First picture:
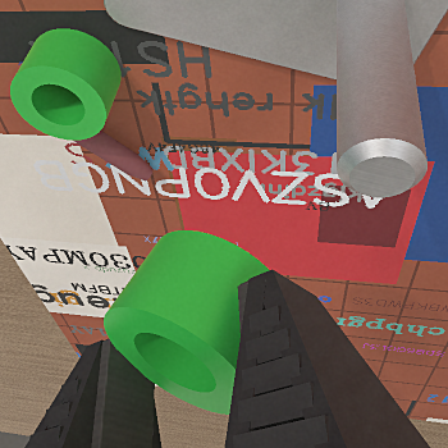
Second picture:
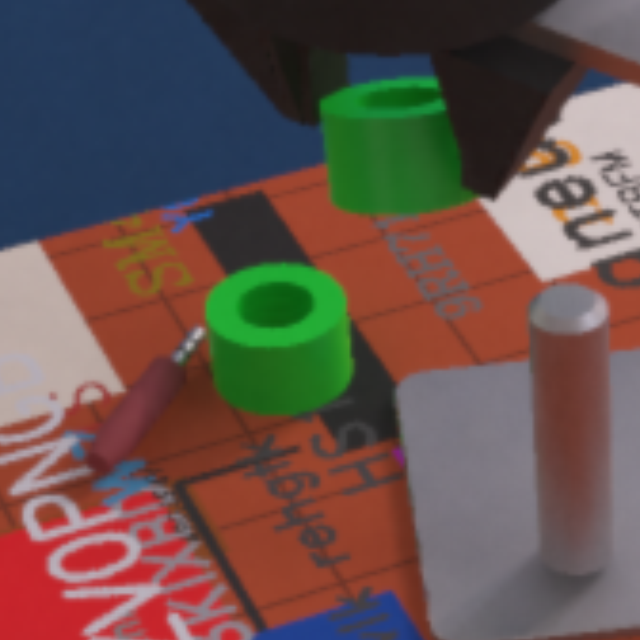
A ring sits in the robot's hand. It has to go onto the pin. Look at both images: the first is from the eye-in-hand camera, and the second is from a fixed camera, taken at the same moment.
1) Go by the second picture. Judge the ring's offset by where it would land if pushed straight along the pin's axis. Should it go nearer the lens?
Yes

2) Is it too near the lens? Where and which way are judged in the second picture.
No

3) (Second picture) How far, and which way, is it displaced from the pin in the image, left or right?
26.7 mm left

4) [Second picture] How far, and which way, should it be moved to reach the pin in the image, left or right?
26.7 mm right

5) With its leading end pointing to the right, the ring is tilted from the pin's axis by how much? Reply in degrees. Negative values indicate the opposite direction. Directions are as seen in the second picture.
2.1

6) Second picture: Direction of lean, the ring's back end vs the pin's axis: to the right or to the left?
left

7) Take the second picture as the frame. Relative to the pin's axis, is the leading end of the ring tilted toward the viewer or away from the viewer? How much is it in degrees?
toward, 18.9 degrees

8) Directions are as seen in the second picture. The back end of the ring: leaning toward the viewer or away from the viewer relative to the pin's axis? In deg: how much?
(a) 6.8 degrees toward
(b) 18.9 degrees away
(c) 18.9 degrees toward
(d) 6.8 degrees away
b
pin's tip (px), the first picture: (381, 177)
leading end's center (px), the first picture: (220, 283)
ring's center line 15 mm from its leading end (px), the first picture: (181, 351)
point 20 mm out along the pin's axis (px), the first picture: (389, 284)
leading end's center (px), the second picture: (409, 193)
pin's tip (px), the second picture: (567, 300)
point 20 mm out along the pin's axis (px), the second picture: (564, 206)
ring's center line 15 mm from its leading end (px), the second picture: (401, 111)
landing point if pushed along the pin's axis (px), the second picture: (413, 248)
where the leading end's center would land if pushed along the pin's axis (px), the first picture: (228, 231)

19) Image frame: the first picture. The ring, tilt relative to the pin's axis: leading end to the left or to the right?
right

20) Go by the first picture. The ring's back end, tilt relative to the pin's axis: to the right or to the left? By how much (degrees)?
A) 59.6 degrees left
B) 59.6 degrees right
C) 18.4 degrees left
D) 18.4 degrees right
C
